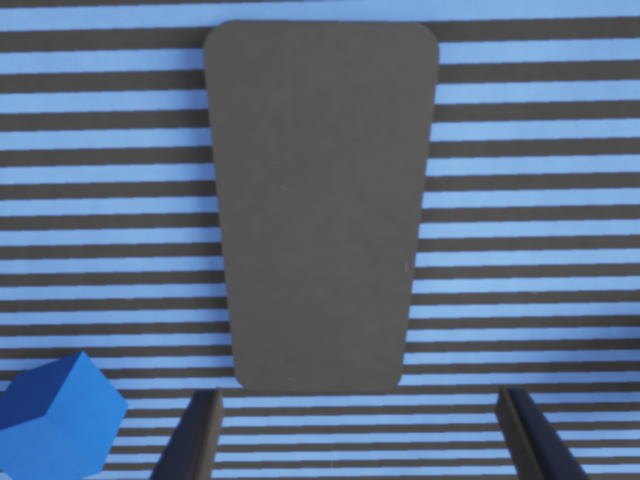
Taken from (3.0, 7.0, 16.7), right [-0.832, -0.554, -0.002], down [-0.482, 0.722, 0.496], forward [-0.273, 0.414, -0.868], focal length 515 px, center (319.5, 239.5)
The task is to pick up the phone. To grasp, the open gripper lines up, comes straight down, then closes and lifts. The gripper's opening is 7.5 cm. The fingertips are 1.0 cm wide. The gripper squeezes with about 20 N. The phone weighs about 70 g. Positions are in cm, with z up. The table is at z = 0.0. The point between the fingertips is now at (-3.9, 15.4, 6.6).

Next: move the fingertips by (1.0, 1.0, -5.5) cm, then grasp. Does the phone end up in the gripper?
No.
